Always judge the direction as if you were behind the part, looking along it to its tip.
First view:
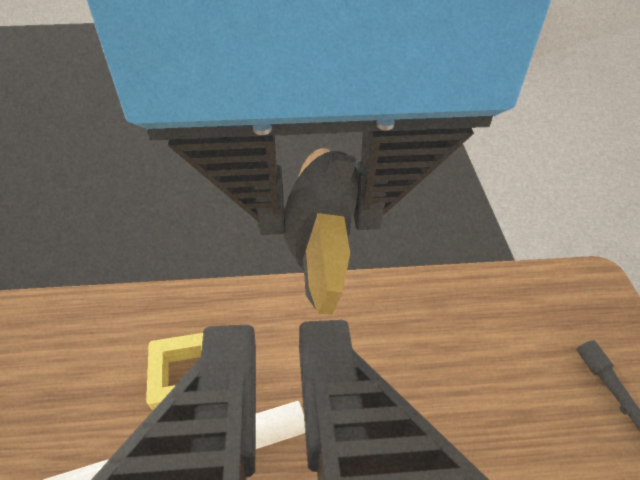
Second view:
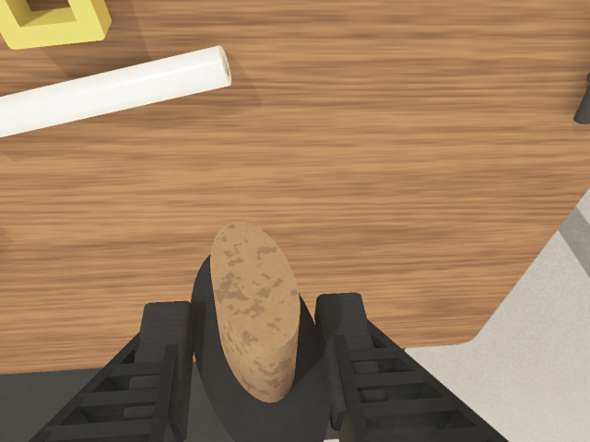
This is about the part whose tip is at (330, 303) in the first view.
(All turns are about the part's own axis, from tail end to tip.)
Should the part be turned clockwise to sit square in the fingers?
yes
